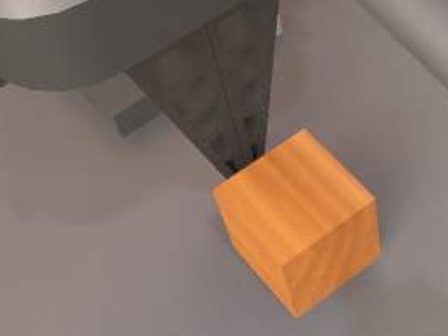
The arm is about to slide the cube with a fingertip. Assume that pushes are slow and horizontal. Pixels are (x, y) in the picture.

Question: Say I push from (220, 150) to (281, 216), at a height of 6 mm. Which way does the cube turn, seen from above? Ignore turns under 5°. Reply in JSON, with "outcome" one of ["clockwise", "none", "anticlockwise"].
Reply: {"outcome": "none"}
